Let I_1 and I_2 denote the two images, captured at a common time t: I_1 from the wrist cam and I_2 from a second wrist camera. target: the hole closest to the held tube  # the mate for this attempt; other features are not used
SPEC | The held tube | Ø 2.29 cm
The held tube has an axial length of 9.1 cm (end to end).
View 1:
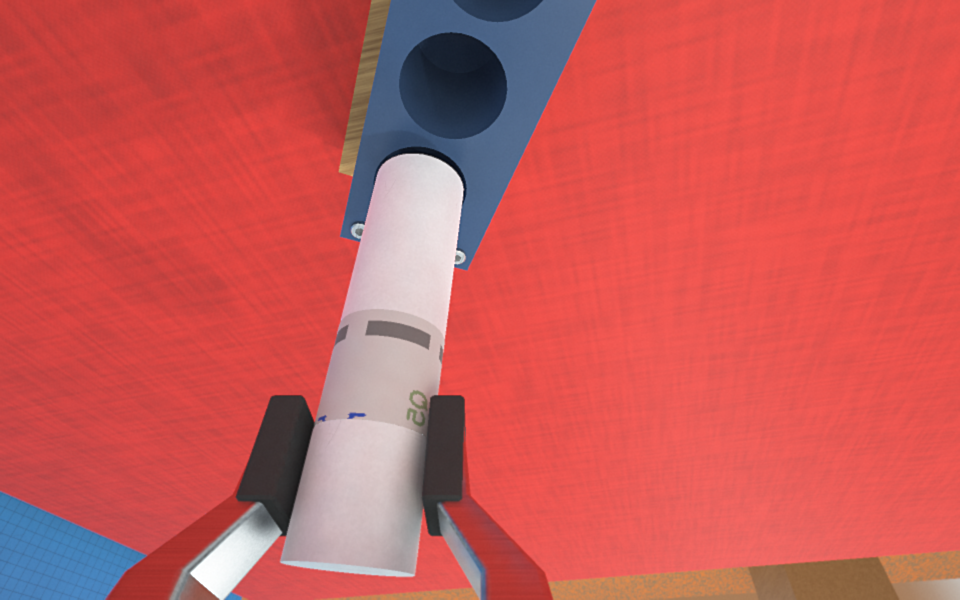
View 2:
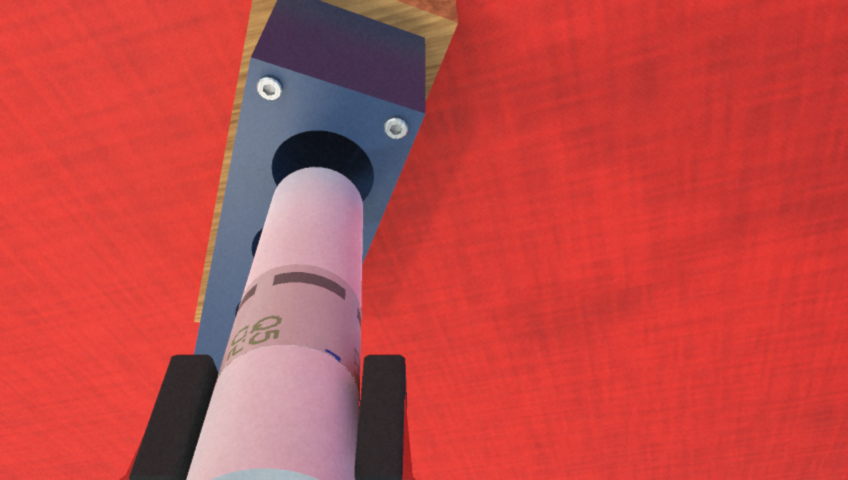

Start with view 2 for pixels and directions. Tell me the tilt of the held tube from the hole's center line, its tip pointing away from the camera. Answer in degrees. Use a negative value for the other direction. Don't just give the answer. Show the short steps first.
Tip at (318, 207)
50 mm back along its center line: (298, 329)
If it were straight, that would be at (285, 368)
The difference has a component of 35.2 px towards the camera
At about 3.26 px/mm, that's 35.2 / 3.26 = 10.8 mm
Its tail end leans asin(10.8 / 50) = 12° that way, so its tip points away from the camera
=> 12
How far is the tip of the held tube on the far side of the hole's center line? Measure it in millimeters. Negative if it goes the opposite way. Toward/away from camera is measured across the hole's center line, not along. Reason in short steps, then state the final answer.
View 2: tip at (318, 207), hole at (323, 174)
View 1: tip at (420, 184), hole at (420, 188)
Let g be the gap along the axis, d the offset away from view 2's camera, and s the offset to the right in view 2
s ≈ 0.4 mm
In view 2 it looks 8.4 mm out along the axis: 0.6 g + 0.8 d = 8.4
In view 1 it looks -1.1 mm out along the axis: 0.57 g - 0.82 d - 0.06 s = -1.1
Solving: g = 6.4 mm, d = 5.7 mm
=> 5.7
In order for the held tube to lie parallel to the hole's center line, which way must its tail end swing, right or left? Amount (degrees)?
1° left
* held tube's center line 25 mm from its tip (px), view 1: (406, 260)
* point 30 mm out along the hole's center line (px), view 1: (410, 259)
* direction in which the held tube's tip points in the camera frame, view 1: [0.08, -0.85, 0.52]
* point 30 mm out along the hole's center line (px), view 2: (306, 254)
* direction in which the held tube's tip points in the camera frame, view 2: [-0.08, -0.50, 0.86]
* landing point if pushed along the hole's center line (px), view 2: (321, 191)
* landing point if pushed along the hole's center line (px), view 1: (422, 170)
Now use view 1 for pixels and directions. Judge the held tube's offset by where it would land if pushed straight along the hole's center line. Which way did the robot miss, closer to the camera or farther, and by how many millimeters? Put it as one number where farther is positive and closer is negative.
-5.7 mm
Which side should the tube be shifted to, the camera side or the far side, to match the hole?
The far side, 5.7 mm.
